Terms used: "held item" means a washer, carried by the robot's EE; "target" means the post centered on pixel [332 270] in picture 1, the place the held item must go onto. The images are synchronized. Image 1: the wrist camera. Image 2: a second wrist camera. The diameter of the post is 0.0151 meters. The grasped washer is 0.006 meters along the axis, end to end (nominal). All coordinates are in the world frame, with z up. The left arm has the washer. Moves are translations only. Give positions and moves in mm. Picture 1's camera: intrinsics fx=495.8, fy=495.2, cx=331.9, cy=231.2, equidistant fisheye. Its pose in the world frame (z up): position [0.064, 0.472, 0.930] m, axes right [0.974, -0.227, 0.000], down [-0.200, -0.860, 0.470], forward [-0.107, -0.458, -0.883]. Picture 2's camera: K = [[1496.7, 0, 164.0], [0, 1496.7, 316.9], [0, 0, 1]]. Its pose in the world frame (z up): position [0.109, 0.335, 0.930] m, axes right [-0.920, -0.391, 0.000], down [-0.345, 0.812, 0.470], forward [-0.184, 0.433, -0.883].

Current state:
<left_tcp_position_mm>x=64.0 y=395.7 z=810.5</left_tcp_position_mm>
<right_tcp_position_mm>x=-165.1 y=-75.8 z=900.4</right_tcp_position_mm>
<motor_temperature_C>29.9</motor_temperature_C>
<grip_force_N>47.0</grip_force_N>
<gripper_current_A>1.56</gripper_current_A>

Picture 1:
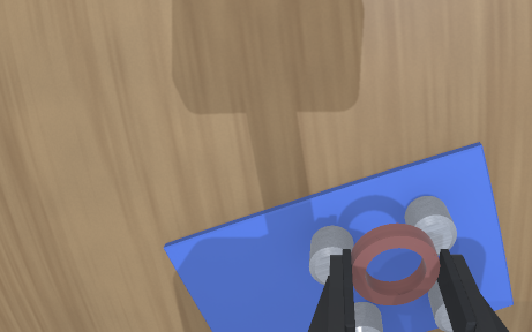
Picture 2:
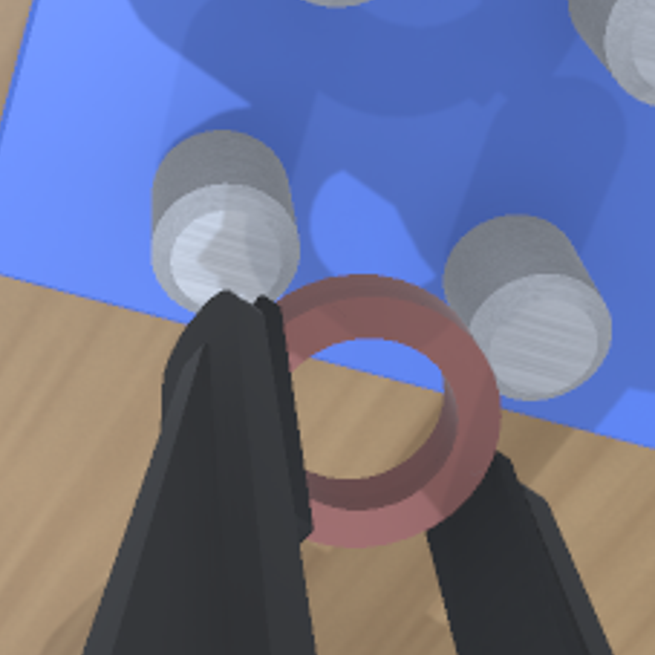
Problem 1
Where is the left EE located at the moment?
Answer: x=64.0 y=395.7 z=810.5
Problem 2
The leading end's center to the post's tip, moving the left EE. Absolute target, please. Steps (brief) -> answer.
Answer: Now at x=64.0 y=395.7 z=810.5
Move by x=-19.7 y=-7.1 z=-11.8
x: 64.0 - 19.7 = 44.3
y: 395.7 - 7.1 = 388.6
z: 810.5 - 11.8 = 798.7
Answer: x=44.3 y=388.6 z=798.7
